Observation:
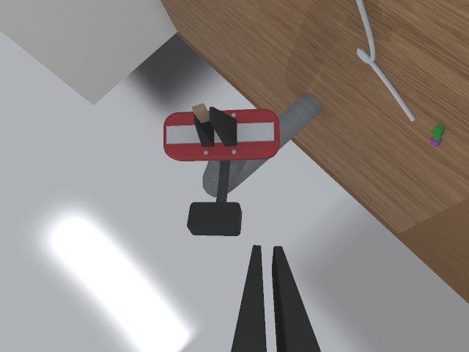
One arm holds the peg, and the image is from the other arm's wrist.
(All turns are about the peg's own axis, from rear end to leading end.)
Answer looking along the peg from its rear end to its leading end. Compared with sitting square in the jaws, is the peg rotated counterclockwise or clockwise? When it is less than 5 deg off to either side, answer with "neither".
clockwise
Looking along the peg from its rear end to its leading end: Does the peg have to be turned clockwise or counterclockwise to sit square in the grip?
counterclockwise
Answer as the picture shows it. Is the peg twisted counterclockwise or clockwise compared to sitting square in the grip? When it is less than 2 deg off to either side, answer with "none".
counterclockwise
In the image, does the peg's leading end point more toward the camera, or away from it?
toward
